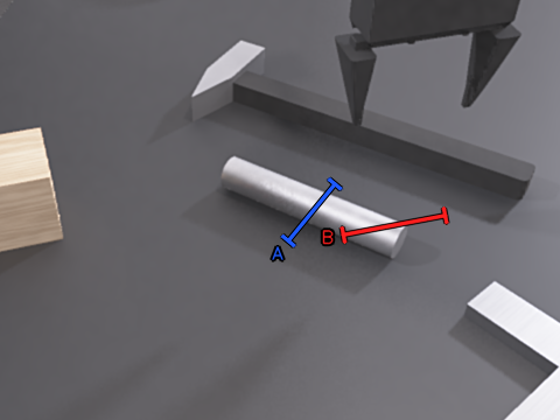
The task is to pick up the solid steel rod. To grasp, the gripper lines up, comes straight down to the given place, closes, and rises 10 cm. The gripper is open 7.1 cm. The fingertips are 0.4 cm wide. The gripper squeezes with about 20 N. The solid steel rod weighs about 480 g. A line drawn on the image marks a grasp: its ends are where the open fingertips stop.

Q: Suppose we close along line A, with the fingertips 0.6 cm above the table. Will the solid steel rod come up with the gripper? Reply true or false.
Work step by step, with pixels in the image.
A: Open fingertips: (288, 240) and (334, 184)
Way in: clear.
The fingers overlap it by 1.8 cm from their tips.
Width at the pads: 2.3 cm
Once gripped, the pads press on it head-on.
Weight: about 480 g
Center of mass: (310, 205), 0.2 cm horizontally from the middle of where it's gripped
The pads can hold that.
Answer: true
